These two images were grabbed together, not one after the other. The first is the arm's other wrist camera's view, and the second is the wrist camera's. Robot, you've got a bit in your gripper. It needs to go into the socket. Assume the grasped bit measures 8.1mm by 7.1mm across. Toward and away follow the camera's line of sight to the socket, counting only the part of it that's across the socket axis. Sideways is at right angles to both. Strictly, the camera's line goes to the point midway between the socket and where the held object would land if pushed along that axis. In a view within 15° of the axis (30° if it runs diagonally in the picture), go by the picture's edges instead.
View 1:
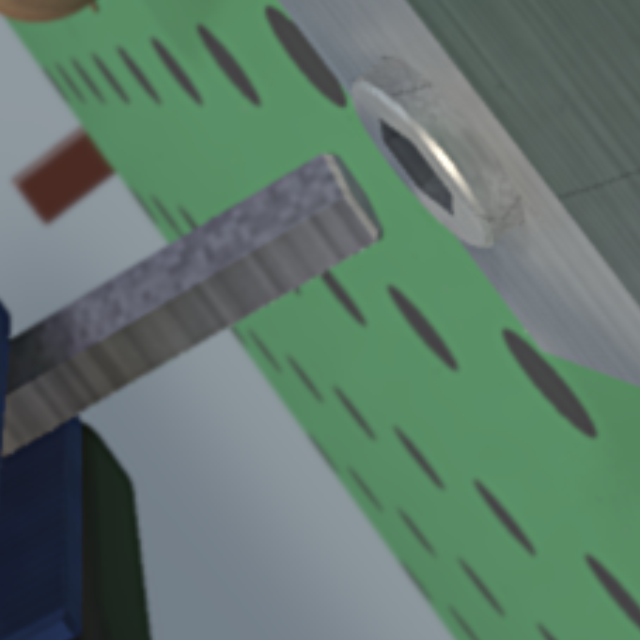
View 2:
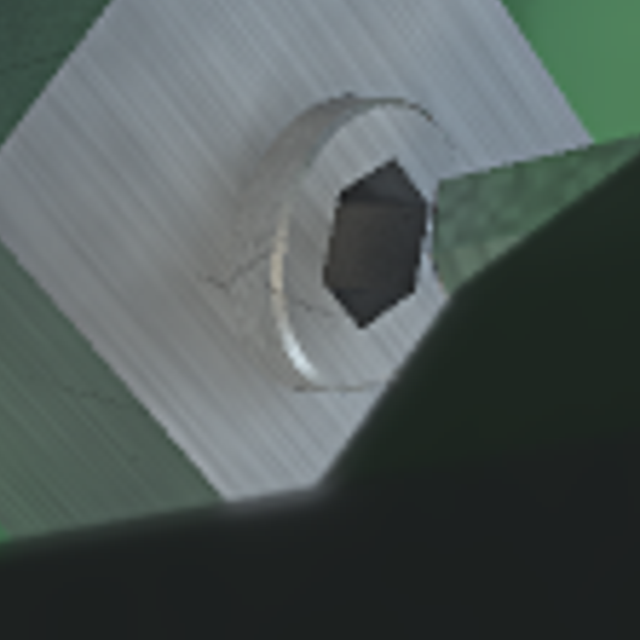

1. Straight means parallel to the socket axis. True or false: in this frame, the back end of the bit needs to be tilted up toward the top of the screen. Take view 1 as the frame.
False

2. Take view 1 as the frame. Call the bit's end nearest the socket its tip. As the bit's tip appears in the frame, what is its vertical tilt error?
Tip tilted down

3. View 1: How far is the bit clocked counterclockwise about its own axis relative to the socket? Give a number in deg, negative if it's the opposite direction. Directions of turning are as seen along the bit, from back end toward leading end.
-17

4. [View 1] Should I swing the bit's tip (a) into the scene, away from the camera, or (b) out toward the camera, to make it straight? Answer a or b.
a

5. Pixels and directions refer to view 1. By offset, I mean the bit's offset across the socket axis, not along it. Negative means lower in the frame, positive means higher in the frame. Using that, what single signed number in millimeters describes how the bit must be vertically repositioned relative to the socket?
-1.0 mm

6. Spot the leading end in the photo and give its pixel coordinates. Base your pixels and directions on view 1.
(358, 192)

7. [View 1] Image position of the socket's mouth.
(416, 166)

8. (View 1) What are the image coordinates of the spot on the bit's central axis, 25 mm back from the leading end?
(74, 359)

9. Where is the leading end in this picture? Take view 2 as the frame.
(456, 246)

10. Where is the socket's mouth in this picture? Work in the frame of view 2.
(377, 242)

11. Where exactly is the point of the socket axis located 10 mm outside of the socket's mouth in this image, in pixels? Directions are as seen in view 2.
(526, 248)

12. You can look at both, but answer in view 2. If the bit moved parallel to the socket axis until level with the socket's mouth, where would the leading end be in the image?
(391, 244)

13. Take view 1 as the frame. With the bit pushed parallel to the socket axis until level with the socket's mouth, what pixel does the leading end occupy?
(405, 155)

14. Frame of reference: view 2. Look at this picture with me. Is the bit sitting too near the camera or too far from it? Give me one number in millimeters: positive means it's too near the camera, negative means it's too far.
-1.1 mm

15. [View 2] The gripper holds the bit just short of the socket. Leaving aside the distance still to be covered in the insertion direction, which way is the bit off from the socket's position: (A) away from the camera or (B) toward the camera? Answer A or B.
A
